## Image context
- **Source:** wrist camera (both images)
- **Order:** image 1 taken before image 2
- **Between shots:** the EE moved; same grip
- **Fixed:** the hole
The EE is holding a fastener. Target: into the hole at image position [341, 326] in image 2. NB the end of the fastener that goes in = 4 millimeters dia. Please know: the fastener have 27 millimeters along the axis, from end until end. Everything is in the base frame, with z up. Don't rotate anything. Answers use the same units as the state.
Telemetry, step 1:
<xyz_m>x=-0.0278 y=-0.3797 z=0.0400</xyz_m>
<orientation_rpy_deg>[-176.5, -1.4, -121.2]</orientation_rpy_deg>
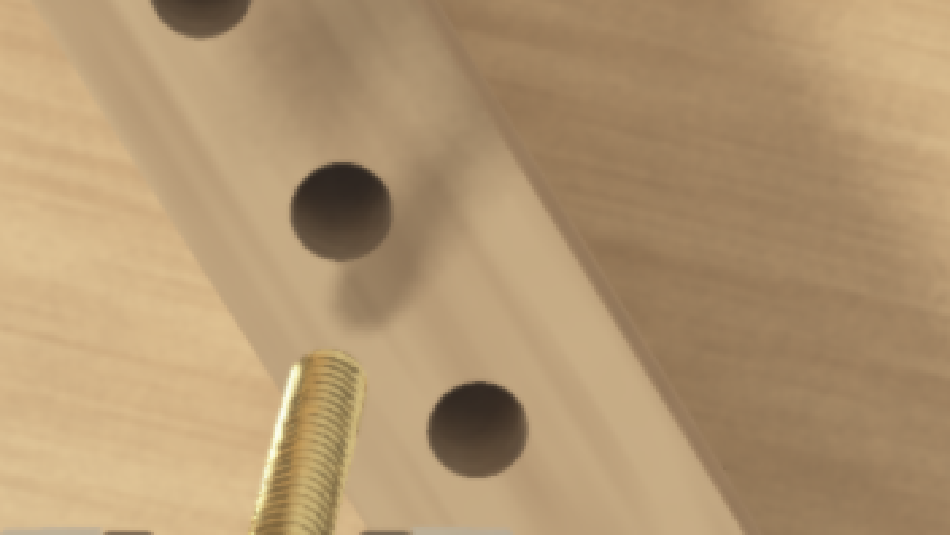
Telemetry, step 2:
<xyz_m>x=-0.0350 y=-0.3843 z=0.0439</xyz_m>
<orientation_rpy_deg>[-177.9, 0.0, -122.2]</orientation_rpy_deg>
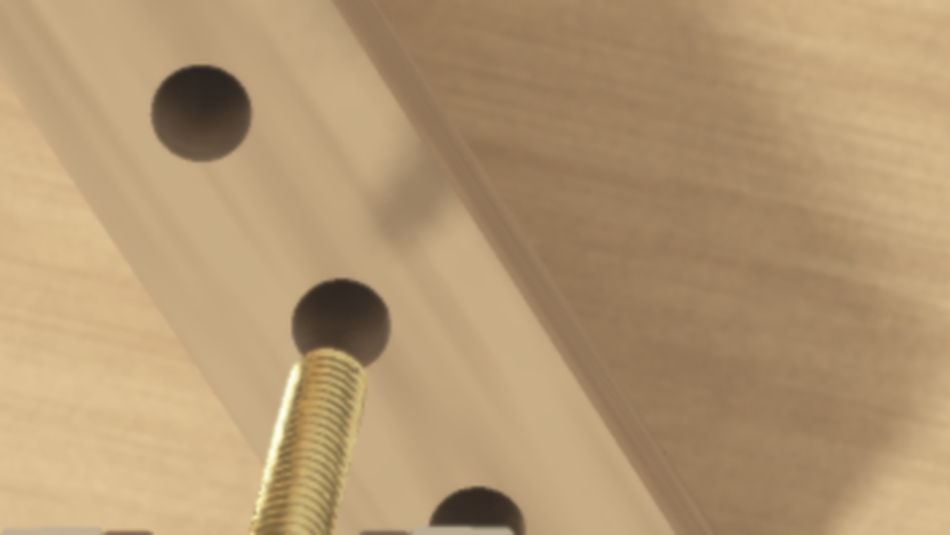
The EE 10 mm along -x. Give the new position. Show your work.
Now at x=-0.0350 y=-0.3843 z=0.0439
Move by x=-0.0100 y=0.0000 z=0.0000
x: -0.0350 - 0.0100 = -0.0450
y: -0.3843 + 0.0000 = -0.3843
z: 0.0439 + 0.0000 = 0.0439
=> x=-0.0450 y=-0.3843 z=0.0439
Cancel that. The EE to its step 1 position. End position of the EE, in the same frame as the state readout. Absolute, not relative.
x=-0.0278 y=-0.3797 z=0.0400
